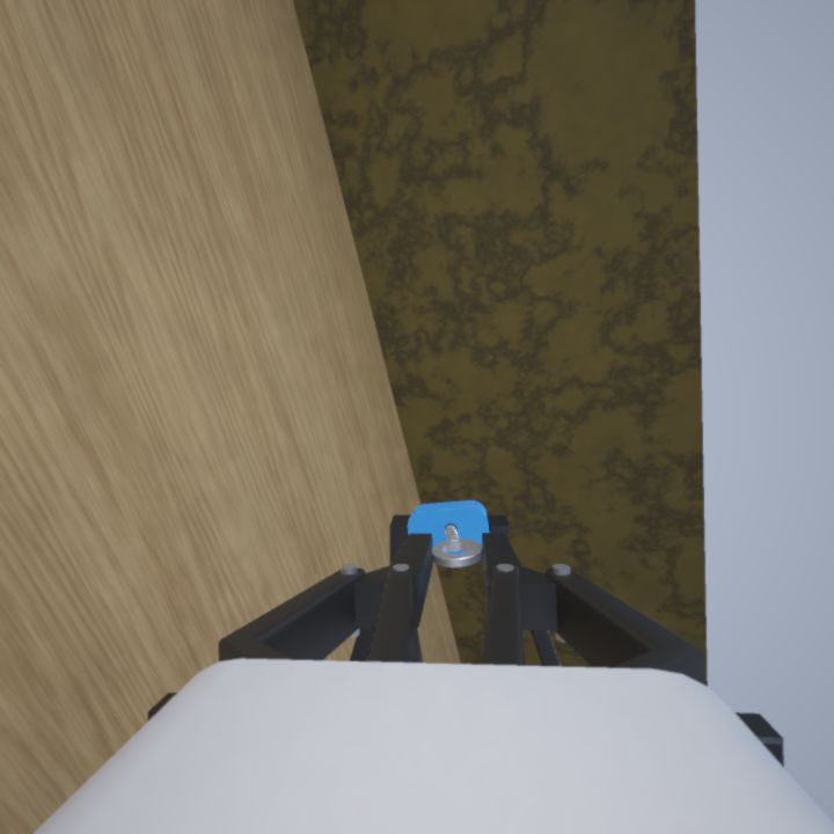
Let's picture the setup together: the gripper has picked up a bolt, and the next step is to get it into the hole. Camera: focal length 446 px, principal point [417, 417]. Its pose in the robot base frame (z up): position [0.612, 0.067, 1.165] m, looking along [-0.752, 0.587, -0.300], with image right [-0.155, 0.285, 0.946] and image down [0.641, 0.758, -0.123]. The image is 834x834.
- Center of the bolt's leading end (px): [450, 530]
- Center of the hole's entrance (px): [450, 529]
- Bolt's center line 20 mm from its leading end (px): [455, 548]
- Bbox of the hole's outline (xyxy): [444, 523, 457, 535]
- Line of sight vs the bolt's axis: 20°
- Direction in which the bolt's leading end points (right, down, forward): [-0.03, -0.09, 1.00]
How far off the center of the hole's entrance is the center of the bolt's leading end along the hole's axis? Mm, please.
Unclear when looking along the axis: about 2 to 24 mm. A side view would settle it.
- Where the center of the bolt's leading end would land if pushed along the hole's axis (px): [451, 521]
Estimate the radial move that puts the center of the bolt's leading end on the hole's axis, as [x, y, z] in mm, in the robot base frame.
[2.4, 2.8, -0.9]
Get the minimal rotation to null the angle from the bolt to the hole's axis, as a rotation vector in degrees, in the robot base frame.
[5, 5, -5]
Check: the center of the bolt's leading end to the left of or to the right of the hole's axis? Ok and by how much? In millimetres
0 mm
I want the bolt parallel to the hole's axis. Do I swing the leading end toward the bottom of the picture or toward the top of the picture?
Down
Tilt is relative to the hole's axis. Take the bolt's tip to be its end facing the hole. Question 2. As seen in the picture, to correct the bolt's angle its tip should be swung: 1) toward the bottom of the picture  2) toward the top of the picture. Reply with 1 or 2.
1
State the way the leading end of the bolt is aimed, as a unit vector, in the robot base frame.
[-0.80, 0.51, -0.31]
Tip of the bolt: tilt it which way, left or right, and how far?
8° to the right
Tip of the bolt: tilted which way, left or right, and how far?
8° to the left
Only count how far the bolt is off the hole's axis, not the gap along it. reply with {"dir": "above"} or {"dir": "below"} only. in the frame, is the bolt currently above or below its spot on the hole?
{"dir": "above"}
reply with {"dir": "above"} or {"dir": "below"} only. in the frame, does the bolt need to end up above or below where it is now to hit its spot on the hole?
{"dir": "below"}
